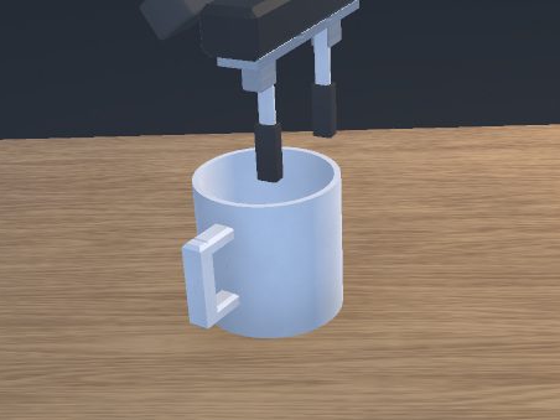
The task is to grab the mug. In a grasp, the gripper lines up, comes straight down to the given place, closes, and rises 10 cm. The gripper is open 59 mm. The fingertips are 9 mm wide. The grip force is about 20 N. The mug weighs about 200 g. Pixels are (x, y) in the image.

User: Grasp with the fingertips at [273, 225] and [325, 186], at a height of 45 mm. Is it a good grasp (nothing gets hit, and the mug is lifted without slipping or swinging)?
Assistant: Yes
